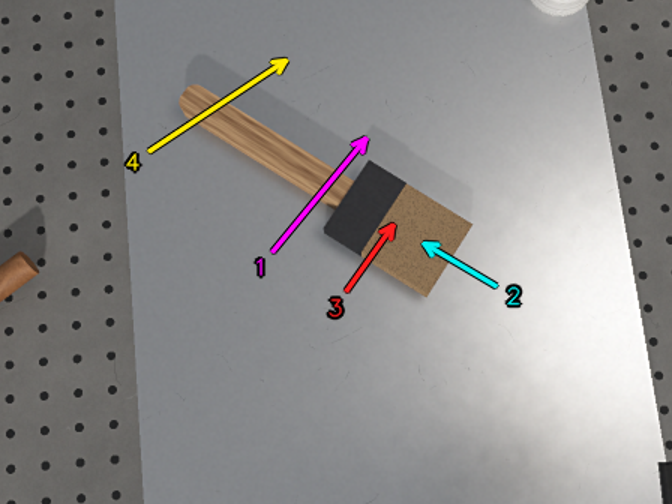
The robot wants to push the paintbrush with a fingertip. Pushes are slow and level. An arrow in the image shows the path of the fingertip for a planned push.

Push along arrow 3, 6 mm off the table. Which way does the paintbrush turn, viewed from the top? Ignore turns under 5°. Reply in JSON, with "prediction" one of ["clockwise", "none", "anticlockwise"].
{"prediction": "anticlockwise"}

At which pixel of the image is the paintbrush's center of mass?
(343, 195)

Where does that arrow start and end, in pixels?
From (346, 290) to (392, 225)
